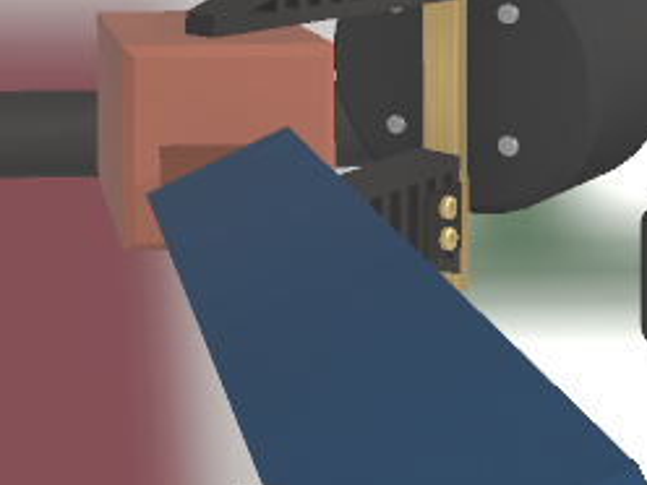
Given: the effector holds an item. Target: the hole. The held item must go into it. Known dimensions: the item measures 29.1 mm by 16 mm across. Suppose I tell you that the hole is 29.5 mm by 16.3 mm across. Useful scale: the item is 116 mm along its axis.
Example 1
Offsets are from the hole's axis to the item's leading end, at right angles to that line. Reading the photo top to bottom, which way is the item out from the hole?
Toward the top
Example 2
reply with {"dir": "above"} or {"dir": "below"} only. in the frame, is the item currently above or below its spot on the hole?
{"dir": "above"}
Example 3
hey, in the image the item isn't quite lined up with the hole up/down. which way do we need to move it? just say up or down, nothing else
down
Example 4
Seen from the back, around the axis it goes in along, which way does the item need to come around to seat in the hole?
Clockwise
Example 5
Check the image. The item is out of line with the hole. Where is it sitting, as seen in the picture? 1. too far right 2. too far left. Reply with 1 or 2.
2
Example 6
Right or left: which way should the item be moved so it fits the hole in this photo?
right
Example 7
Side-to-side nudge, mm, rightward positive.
3.0 mm
